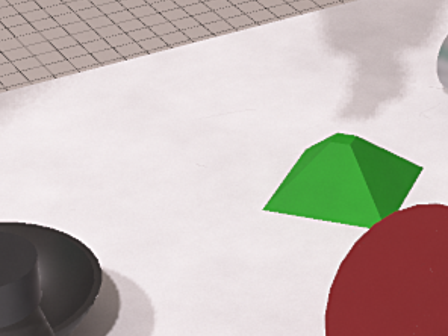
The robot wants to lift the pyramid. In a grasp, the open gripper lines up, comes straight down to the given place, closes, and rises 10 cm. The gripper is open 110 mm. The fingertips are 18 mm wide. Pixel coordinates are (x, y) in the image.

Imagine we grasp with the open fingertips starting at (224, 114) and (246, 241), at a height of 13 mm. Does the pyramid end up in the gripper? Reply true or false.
false
